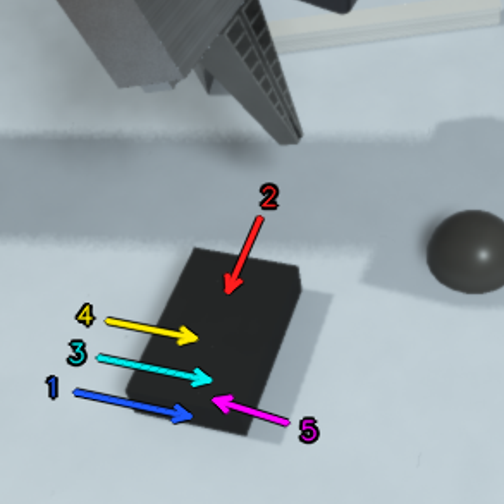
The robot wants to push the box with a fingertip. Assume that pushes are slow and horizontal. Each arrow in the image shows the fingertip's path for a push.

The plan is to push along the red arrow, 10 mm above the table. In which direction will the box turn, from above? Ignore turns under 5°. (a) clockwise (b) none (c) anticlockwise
b
